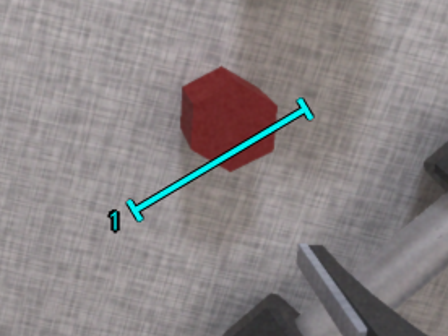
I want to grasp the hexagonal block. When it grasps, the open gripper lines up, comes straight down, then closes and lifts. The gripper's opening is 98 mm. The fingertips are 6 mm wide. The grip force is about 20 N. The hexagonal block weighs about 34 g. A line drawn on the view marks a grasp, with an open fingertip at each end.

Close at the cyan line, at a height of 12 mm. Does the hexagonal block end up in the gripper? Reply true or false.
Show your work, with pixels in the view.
Open fingertips: (134, 210) and (305, 109)
Way in: clear.
The fingers overlap it by 17 mm from their tips.
They only catch its edge, so the first finger pushes it aside.
Answer: false
